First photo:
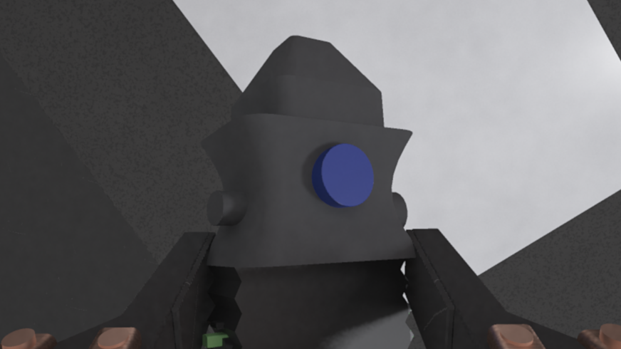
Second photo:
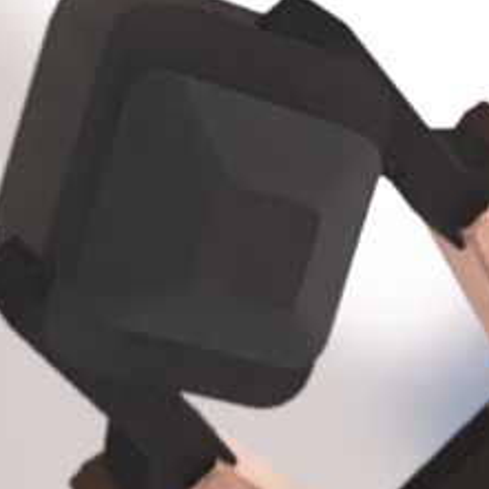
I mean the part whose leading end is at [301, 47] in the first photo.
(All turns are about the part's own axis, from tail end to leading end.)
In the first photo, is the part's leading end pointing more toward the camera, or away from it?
away
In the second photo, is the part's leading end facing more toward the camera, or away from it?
toward
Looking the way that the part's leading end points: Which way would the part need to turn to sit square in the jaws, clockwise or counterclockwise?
counterclockwise
